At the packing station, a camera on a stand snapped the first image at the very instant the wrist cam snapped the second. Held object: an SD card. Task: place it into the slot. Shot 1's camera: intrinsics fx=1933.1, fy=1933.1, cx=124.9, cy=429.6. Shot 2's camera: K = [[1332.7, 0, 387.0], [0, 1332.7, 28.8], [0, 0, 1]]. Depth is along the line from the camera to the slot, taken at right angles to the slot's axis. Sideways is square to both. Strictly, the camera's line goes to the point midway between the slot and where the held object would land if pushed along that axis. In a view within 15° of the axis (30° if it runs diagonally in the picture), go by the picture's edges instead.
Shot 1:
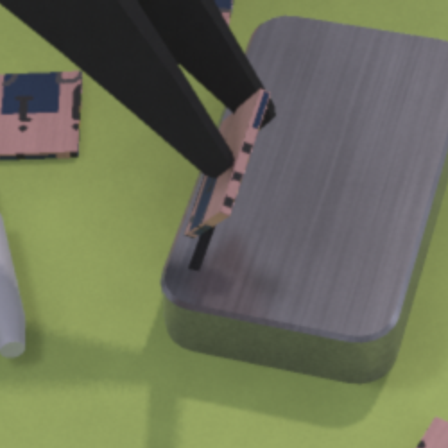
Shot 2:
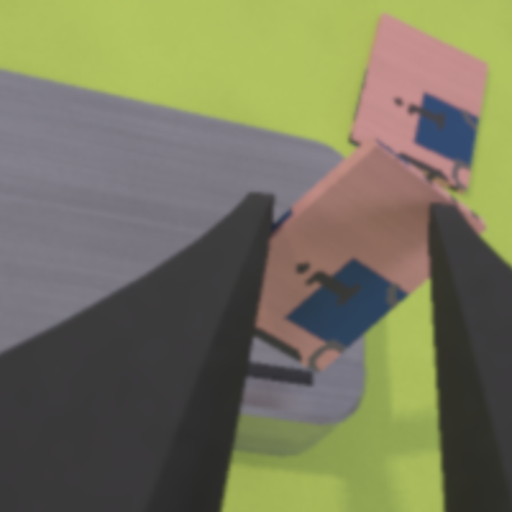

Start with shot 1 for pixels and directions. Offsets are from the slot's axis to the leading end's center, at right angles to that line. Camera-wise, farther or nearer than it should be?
Farther
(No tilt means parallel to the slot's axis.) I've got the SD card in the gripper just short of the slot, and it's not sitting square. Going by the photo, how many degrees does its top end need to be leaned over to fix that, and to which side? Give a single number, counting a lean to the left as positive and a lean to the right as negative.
13°
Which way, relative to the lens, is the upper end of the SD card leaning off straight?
Toward the lens
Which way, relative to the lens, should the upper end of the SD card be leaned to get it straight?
Away from the lens
